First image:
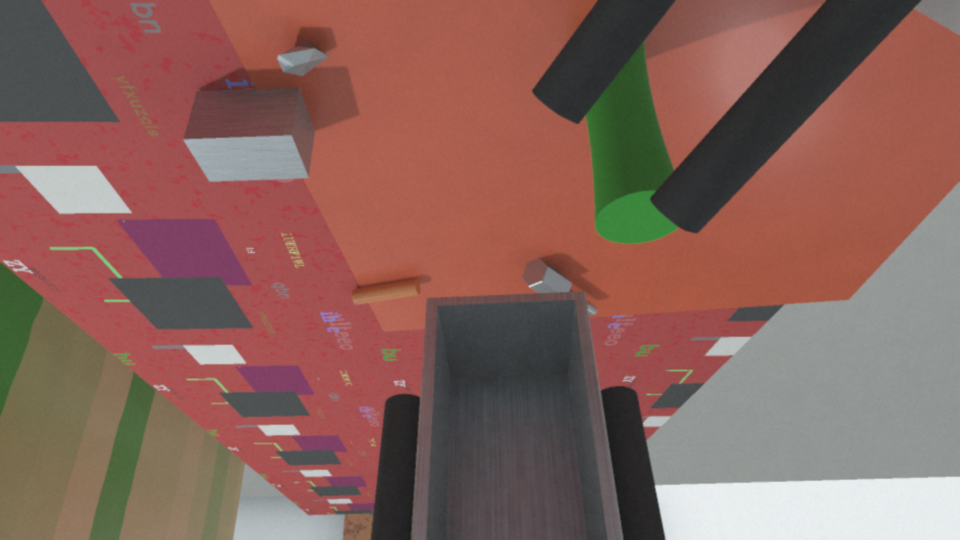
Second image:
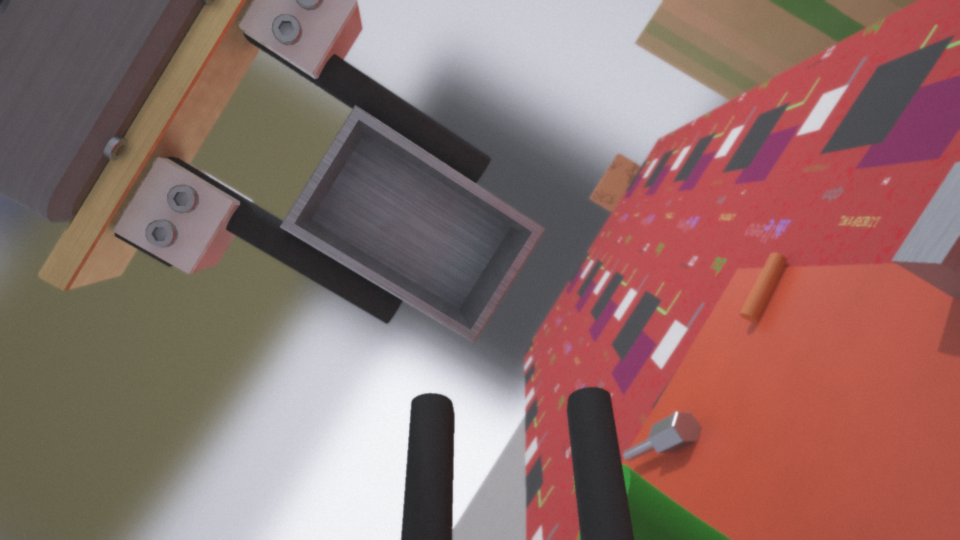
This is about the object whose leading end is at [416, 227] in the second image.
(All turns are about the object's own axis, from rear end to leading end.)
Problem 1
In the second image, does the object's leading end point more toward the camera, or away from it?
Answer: Toward

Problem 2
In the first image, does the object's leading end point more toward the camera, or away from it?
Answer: Toward
